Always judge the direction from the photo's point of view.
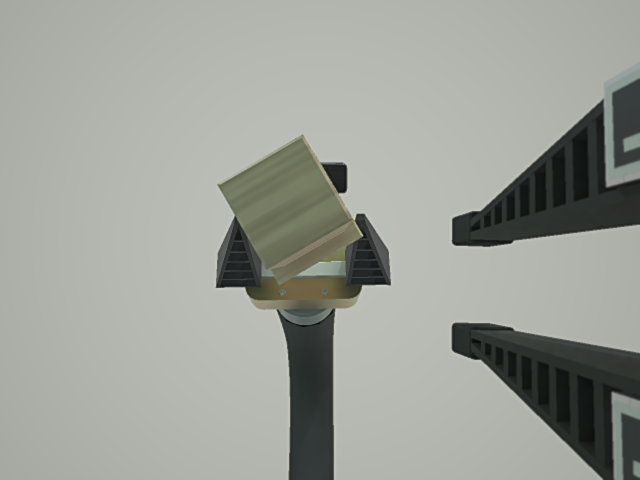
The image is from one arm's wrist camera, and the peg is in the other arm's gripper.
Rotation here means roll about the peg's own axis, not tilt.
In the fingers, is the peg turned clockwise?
No
